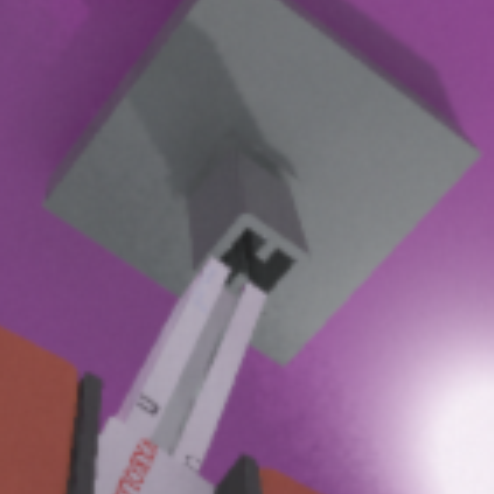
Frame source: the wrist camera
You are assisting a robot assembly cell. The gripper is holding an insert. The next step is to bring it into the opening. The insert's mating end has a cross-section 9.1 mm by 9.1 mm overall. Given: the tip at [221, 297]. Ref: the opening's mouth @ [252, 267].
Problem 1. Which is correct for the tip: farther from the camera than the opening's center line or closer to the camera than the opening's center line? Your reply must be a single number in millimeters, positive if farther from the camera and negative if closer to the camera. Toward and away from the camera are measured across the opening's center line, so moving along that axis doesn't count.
-7.1
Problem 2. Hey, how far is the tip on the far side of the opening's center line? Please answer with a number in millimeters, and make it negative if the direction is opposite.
-7.1
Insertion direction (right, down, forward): [0.04, -0.40, 0.91]
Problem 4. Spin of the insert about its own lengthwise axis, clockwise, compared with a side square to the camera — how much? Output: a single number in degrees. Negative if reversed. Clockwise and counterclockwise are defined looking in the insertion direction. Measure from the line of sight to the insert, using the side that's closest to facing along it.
+11
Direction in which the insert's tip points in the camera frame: [0.30, -0.39, 0.87]
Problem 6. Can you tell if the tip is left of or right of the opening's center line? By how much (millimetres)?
5.1 mm left
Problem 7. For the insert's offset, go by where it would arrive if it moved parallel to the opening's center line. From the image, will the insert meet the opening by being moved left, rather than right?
No
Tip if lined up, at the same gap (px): [265, 336]
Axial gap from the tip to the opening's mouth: 22.1 mm
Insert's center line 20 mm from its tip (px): [188, 370]
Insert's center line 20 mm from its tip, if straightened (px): [231, 373]
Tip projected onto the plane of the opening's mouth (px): [213, 232]
